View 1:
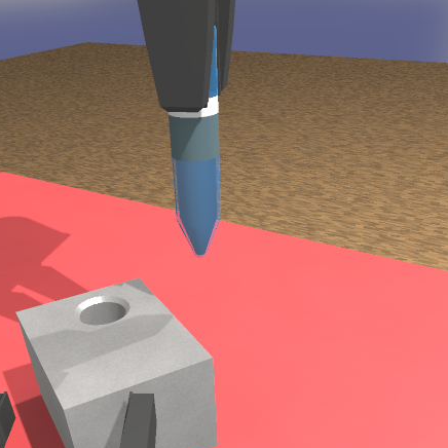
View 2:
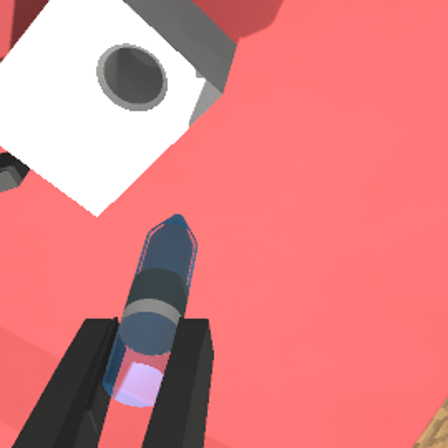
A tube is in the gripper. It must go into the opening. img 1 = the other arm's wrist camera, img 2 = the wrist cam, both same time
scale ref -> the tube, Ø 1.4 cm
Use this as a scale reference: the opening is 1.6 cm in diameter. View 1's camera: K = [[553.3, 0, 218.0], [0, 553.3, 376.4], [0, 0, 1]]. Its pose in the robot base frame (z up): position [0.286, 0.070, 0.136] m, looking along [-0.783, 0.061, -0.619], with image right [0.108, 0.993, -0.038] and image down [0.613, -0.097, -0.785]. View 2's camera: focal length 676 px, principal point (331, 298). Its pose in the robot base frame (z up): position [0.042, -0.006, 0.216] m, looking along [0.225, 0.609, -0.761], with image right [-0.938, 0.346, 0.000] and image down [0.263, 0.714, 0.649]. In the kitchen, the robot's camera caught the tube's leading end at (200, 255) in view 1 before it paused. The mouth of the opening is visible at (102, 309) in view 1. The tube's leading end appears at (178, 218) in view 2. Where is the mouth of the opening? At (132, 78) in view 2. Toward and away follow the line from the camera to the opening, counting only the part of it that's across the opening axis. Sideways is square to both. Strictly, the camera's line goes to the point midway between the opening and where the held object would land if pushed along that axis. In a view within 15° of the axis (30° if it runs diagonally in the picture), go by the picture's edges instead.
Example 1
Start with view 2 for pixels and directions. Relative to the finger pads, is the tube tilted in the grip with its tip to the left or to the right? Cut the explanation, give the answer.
Left
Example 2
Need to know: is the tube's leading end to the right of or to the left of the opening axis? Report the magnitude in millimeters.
Right, 25 mm
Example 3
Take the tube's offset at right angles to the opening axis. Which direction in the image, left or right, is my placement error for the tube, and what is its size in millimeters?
Right, 25 mm
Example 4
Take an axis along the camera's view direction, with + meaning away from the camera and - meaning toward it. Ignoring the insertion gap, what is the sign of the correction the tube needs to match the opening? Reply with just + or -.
-
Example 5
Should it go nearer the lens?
Yes
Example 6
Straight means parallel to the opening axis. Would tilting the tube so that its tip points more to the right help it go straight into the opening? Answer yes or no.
yes
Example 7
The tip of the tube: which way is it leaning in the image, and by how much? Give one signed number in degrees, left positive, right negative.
1.8°
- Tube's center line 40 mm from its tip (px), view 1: (193, 124)
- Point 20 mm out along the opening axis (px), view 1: (91, 256)
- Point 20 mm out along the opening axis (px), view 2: (114, 111)
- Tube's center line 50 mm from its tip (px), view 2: (147, 342)
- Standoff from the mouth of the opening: 18 mm
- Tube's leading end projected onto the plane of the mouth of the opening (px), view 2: (188, 185)
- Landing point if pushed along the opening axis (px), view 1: (203, 303)
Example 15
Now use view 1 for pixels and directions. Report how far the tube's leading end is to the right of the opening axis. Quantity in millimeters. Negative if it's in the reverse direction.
35
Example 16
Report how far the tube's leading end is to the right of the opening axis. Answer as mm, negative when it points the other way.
35
